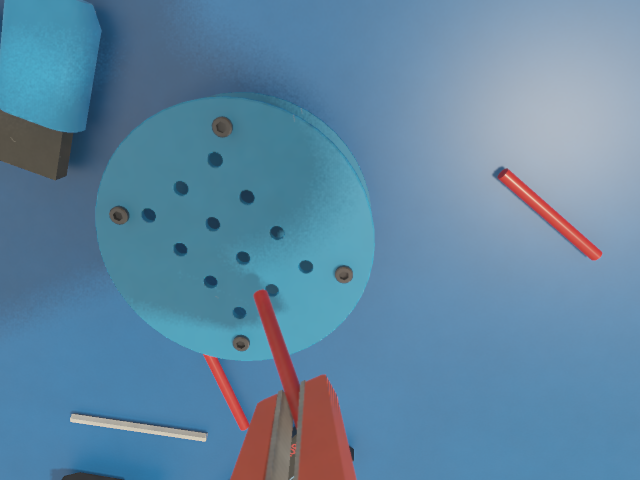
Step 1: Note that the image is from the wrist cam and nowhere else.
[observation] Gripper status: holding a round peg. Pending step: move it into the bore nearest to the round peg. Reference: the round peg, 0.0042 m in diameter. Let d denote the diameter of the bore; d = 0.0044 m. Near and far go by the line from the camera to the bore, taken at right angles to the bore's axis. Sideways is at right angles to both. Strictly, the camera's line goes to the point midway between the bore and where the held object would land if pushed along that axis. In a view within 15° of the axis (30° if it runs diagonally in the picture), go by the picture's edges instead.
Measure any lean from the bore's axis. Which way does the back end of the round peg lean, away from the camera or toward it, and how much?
Away from the camera, 16 degrees.
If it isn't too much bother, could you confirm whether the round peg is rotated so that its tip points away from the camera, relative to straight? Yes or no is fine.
No
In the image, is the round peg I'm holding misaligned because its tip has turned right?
No
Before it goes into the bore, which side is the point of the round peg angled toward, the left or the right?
It's angled toward the left.
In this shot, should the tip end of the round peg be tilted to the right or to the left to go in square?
It should be tilted to the right.
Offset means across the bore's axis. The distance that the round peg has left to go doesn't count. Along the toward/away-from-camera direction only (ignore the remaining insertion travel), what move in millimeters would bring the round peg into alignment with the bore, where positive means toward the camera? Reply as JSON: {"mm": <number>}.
{"mm": -2.2}
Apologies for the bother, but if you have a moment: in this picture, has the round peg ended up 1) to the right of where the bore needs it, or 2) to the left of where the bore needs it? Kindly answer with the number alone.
2
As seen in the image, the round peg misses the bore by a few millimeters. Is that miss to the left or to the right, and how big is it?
To the left, 2.8 mm
